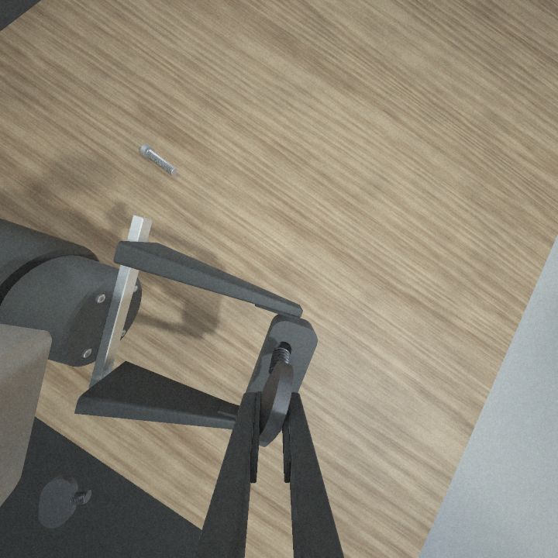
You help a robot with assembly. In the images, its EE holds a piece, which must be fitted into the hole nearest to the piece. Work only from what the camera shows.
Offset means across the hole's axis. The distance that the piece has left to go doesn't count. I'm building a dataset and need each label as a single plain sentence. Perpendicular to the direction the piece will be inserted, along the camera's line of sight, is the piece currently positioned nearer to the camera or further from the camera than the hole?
It is positioned nearer to the camera.
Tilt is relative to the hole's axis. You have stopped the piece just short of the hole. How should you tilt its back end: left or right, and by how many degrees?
Right, 14°
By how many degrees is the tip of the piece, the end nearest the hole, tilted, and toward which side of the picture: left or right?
14° to the right
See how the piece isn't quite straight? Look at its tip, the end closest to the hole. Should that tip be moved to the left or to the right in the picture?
Left
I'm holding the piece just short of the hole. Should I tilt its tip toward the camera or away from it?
Away from the camera.
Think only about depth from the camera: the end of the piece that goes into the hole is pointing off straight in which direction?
Toward the camera
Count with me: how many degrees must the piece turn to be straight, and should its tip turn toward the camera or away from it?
28 degrees, away from the camera.
